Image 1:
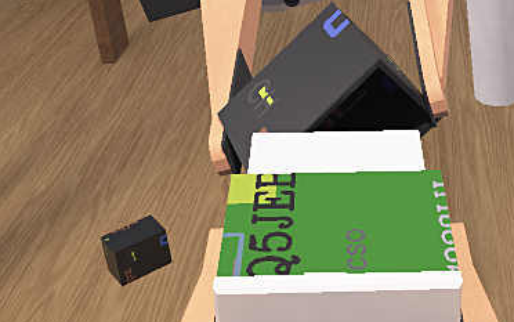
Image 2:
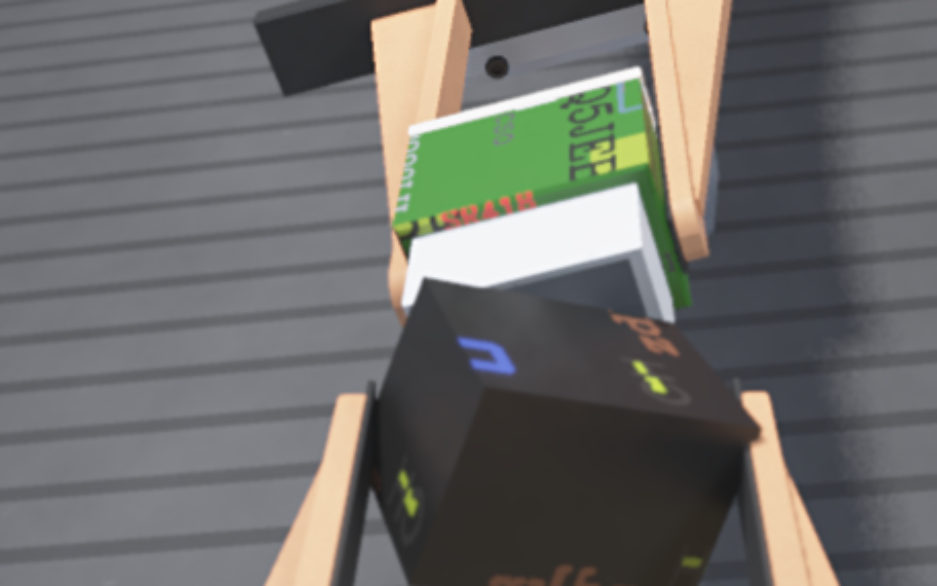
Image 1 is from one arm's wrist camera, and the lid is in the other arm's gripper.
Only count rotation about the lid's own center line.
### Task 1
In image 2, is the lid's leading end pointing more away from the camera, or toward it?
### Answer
Away
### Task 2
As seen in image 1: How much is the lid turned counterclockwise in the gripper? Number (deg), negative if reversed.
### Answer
21
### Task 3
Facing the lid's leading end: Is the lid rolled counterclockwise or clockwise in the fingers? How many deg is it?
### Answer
21 degrees counterclockwise
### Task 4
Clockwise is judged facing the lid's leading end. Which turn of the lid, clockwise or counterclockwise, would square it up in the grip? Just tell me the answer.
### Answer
Clockwise
